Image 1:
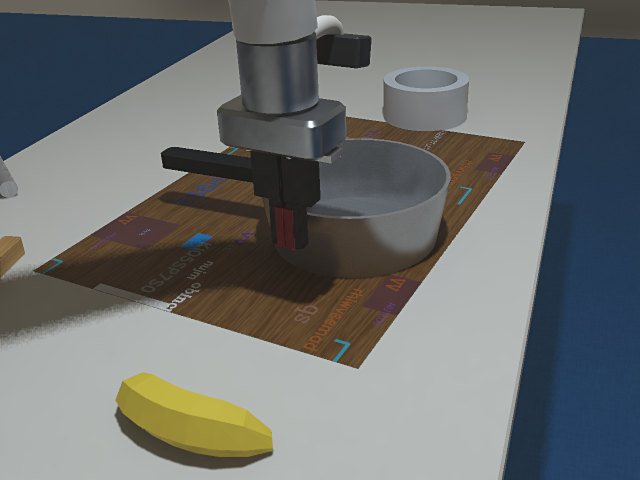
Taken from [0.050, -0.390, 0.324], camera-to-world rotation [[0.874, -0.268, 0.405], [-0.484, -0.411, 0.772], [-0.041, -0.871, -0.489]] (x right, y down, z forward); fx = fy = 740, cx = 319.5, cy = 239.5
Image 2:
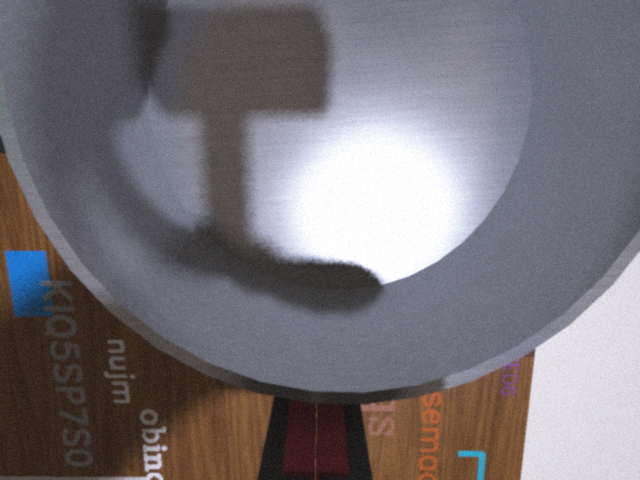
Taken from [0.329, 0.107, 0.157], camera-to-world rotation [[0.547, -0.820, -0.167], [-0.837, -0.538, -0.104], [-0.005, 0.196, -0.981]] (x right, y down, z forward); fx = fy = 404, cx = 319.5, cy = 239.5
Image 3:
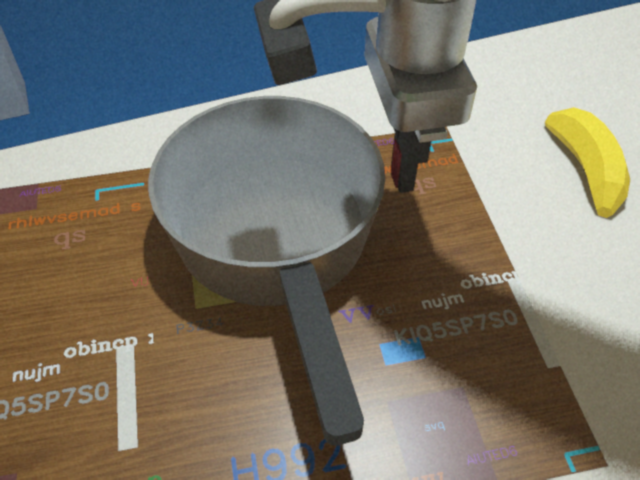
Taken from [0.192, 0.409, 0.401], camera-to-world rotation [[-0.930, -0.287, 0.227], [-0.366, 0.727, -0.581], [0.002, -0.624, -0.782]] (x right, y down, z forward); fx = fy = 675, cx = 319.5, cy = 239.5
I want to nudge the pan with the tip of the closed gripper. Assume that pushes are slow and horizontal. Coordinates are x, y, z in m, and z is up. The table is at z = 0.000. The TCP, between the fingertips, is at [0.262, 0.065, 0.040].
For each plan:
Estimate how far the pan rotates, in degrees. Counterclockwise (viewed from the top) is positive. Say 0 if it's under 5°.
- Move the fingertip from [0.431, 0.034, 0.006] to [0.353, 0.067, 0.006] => -22
